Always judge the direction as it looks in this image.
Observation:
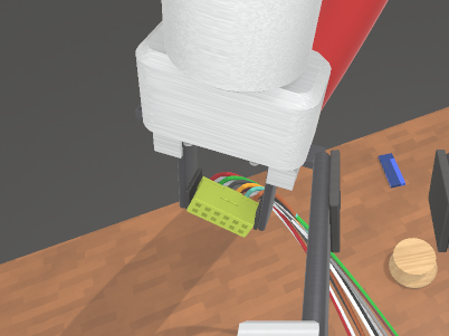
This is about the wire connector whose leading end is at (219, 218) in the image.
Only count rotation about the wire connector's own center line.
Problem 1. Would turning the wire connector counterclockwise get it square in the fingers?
Yes
